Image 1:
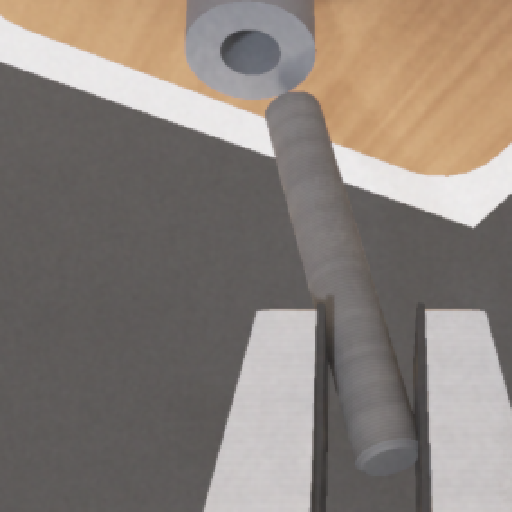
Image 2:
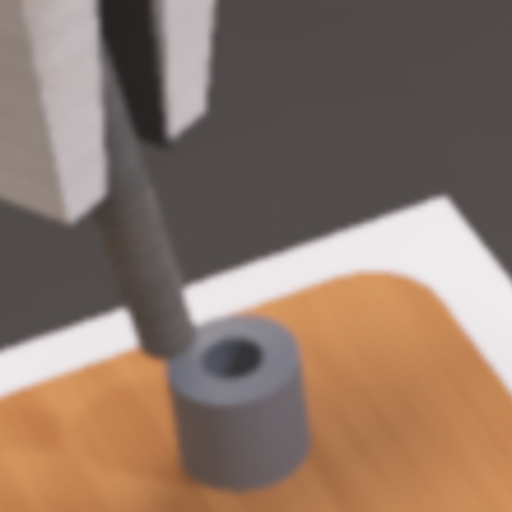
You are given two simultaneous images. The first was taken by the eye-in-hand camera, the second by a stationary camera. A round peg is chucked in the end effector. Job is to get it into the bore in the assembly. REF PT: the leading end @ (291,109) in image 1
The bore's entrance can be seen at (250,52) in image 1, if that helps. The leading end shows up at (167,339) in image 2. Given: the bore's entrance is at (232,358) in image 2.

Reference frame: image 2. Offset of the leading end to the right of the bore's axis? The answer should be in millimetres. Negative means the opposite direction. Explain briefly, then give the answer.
Leading end at (167,339), bore at (232,358)
Gap along the axis ≈ 3.3 mm
Pushed straight in, it lands at (172,366)
Its miss has a component of 60.7 px to the left
Scale that way ≈ 11.26 px/mm
Offset = 60.7 / 11.26 = 5.4 mm
Answer: -5.4
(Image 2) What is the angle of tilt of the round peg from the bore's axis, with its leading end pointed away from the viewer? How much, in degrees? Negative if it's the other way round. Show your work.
If it were straight, the round peg would be seen about 49° from end-on
It's seen about 40° from end-on
Its tail end leans 49 - 40 = 9° toward the viewer, so its leading end points away from the viewer
Answer: 9
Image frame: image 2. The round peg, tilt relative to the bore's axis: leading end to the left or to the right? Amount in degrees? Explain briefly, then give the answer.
Leading end at (167,339)
20 mm back along its center line: (119,195)
If it were straight, that would be at (140,163)
The difference has a component of 24.8 px to the left
At about 11.91 px/mm, that's 24.8 / 11.91 = 2.1 mm
Its tail end leans asin(2.1 / 20) = 6° that way, so its leading end points to the right
Answer: 6° right
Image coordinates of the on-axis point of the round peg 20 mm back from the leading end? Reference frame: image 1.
(338,275)
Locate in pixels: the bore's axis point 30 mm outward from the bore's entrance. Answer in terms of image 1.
(247,329)
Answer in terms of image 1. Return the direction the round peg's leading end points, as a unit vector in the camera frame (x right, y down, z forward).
[-0.24, -0.84, 0.49]
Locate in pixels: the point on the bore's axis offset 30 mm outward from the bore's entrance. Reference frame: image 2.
(194,92)
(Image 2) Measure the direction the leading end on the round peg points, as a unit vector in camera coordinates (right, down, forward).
[0.12, 0.63, 0.77]
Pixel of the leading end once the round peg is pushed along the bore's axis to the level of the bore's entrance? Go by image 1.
(291,83)
